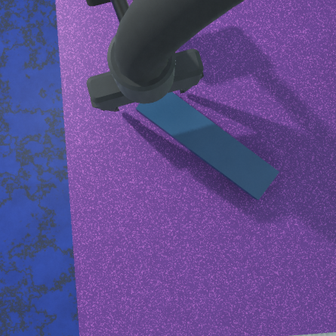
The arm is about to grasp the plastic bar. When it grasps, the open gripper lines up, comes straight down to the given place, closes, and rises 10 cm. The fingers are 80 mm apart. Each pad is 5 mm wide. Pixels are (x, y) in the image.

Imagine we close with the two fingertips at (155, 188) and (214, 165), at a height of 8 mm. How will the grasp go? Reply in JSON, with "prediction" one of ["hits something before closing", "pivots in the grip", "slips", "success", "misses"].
{"prediction": "hits something before closing"}
